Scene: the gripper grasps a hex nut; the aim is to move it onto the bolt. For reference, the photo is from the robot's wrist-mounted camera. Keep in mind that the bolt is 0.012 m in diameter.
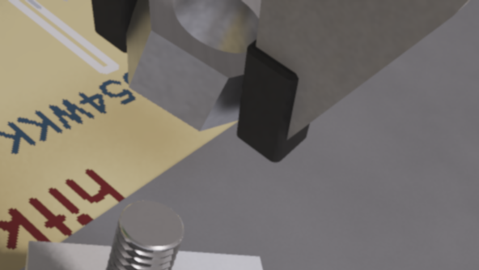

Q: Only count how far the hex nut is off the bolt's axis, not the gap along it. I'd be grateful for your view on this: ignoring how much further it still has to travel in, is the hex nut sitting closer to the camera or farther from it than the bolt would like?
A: closer
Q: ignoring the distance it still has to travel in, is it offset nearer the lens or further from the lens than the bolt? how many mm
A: nearer the lens, 1.0 mm
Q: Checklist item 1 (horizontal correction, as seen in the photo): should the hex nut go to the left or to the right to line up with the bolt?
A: Right
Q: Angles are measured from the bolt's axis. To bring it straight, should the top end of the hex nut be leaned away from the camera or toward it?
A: Lean it 5.9 degrees away from the camera.
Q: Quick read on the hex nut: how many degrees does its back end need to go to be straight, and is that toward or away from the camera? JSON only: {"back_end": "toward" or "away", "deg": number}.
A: {"back_end": "away", "deg": 5.9}
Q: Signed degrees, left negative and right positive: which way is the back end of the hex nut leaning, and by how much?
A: +7.4°
